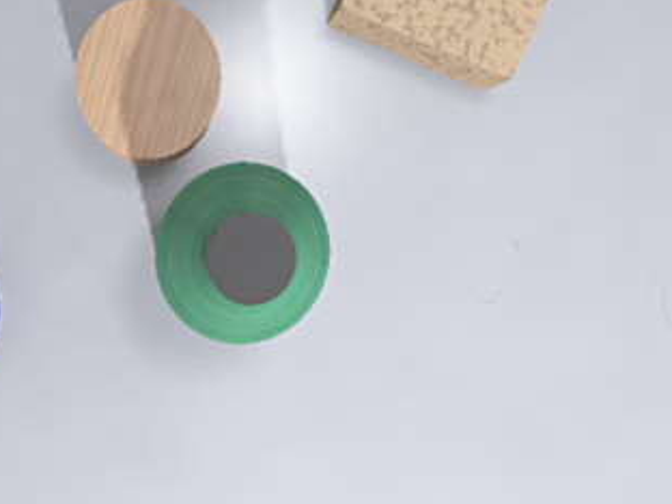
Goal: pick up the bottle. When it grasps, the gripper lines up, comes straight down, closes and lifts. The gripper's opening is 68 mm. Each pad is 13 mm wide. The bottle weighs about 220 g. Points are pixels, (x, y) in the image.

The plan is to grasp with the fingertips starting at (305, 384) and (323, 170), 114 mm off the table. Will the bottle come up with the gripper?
No.
